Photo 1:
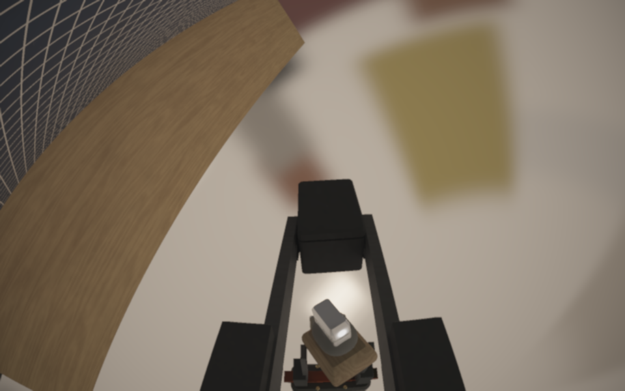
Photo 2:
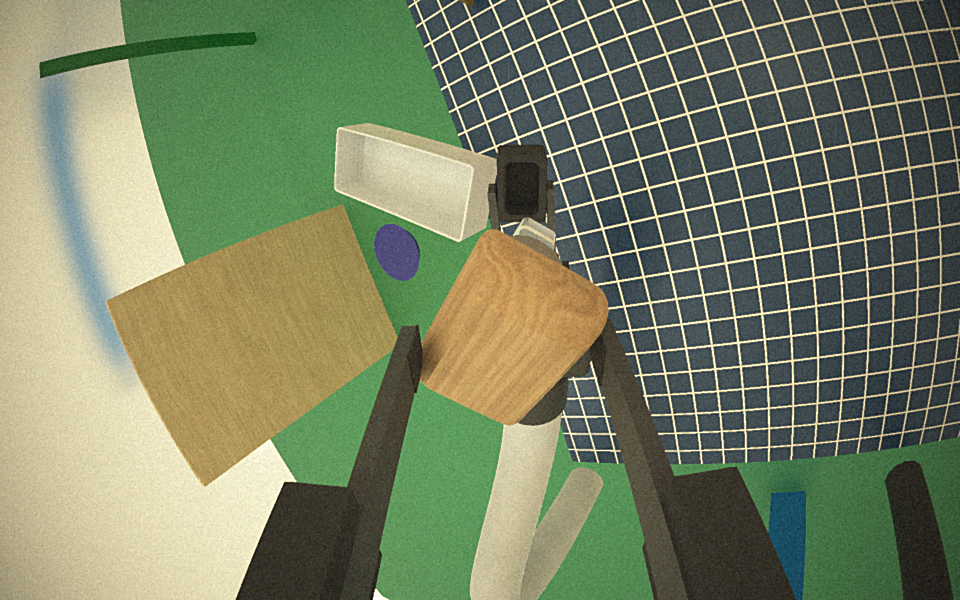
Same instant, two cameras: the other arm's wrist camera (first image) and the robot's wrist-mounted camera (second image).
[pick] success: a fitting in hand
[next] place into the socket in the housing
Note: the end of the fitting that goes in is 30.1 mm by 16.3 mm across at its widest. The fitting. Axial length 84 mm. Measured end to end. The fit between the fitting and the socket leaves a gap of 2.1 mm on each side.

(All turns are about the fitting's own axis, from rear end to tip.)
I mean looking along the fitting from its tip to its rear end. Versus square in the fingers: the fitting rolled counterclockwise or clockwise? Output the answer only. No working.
counterclockwise
